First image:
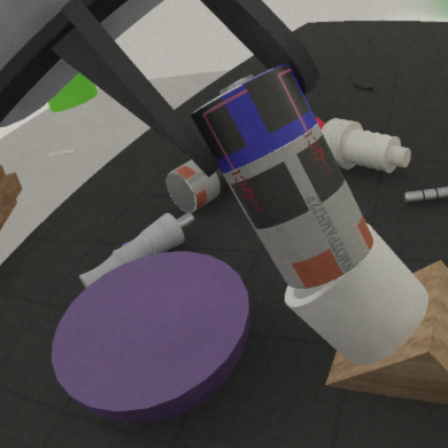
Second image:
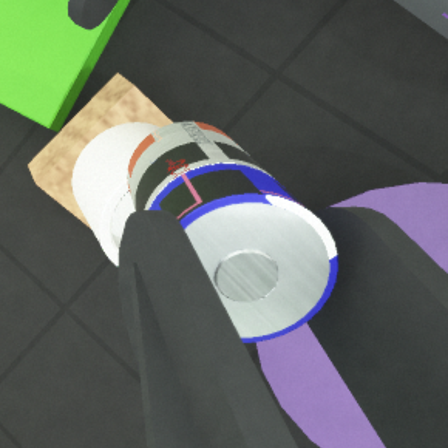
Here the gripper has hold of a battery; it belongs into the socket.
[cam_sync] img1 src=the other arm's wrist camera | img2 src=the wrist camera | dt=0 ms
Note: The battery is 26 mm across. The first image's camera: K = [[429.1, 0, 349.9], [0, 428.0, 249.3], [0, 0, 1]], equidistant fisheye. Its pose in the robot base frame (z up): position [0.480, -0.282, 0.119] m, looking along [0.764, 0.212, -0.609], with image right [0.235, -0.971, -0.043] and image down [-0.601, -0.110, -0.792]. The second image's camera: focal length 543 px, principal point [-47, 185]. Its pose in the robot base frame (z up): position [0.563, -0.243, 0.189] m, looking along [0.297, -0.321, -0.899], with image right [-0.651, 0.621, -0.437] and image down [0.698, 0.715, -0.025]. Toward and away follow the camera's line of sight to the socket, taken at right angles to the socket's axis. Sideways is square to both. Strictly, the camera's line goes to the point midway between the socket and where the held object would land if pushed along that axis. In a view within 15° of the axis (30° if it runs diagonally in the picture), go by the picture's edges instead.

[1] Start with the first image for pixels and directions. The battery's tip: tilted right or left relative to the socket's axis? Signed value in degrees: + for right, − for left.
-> -14

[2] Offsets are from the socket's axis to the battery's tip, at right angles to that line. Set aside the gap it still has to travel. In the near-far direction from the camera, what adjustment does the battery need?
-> Move it farther from the camera.

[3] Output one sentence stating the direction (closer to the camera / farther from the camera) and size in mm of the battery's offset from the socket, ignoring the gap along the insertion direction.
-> The battery is 16.4 mm closer to the camera.
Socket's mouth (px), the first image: [325, 262]
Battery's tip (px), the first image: [329, 259]
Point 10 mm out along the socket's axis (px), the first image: [303, 239]
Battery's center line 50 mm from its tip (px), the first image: [238, 87]
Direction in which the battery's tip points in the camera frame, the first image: [0.41, 0.82, 0.40]
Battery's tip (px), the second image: [183, 174]
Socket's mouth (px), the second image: [166, 222]
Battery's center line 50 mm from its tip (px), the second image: [244, 273]
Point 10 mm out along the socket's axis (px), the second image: [182, 242]
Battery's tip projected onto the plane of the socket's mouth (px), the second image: [173, 165]
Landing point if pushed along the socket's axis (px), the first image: [342, 273]

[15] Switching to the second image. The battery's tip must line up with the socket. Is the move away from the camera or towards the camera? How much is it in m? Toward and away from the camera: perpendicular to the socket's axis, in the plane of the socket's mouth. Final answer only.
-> Away, 0.0123 m

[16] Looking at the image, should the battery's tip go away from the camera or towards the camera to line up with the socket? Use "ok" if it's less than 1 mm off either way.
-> Away

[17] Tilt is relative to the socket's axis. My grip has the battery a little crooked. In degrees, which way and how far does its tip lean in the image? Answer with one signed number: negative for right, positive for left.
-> -6°

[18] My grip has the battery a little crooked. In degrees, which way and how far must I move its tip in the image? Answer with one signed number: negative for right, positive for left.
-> 6°
